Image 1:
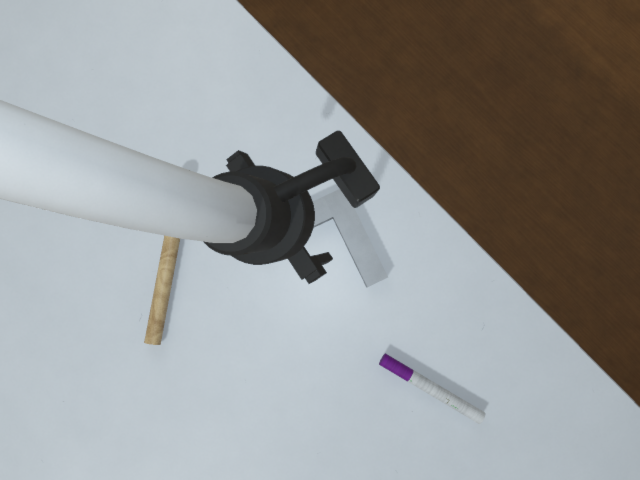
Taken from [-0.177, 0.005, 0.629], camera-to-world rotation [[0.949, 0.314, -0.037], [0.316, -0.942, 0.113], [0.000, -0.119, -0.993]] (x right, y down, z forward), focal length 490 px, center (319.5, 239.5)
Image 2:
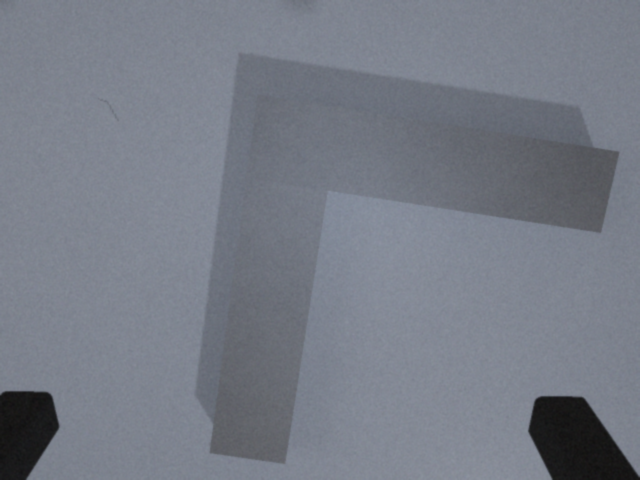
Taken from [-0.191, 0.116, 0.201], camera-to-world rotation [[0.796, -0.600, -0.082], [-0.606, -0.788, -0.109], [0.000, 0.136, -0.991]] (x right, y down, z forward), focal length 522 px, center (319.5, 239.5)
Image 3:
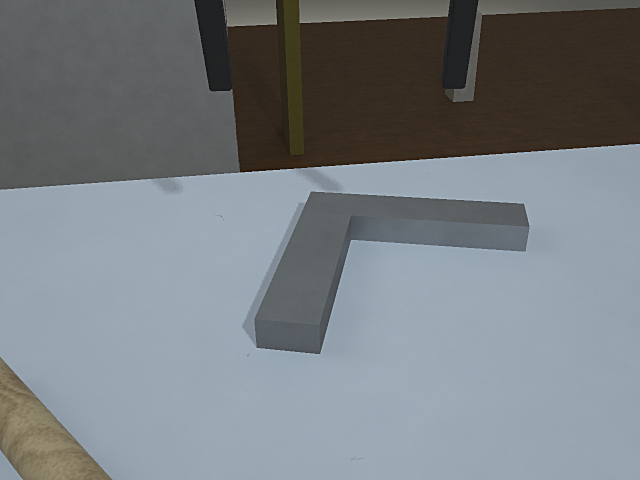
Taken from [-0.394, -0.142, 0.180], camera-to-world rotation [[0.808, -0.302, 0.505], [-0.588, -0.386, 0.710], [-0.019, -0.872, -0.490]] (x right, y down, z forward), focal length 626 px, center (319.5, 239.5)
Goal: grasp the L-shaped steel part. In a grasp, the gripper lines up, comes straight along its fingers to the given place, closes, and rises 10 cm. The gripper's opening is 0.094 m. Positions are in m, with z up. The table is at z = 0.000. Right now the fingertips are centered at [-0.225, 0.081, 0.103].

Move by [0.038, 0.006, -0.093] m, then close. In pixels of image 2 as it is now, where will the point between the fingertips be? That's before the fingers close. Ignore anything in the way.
[377, 223]

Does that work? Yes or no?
No

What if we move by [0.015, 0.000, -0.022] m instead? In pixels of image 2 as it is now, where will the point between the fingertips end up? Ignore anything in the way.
[348, 333]

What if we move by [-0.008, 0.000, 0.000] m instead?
[261, 435]

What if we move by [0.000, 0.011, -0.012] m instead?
[266, 350]
